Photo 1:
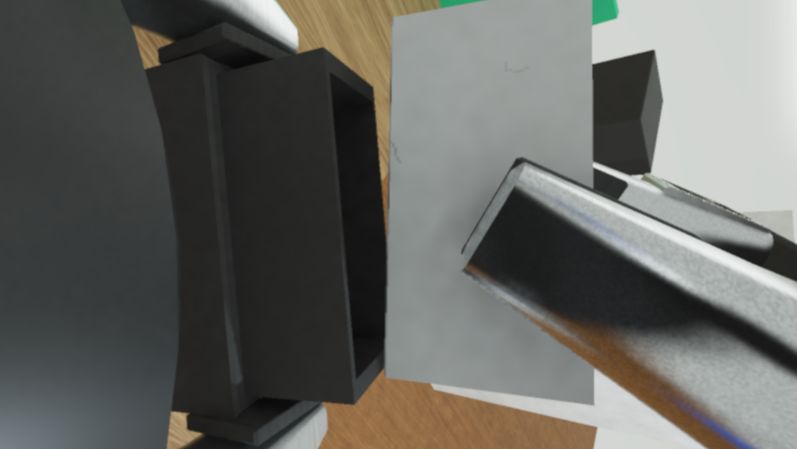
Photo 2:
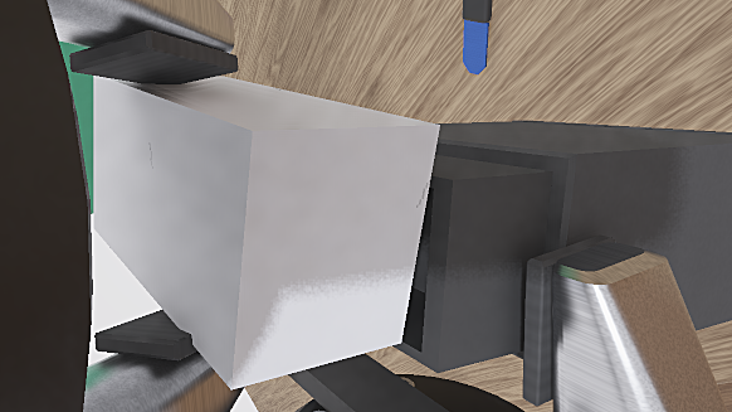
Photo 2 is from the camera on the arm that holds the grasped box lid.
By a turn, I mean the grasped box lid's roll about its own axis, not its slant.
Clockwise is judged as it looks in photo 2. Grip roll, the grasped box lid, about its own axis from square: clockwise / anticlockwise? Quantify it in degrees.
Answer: 18° clockwise
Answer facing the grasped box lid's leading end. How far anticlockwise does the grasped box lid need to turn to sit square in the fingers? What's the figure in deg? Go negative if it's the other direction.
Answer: -18
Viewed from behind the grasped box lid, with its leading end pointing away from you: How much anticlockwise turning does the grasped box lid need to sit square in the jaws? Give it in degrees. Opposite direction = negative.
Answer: 18
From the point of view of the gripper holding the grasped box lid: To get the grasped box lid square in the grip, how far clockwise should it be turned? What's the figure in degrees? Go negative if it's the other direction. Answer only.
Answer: -18
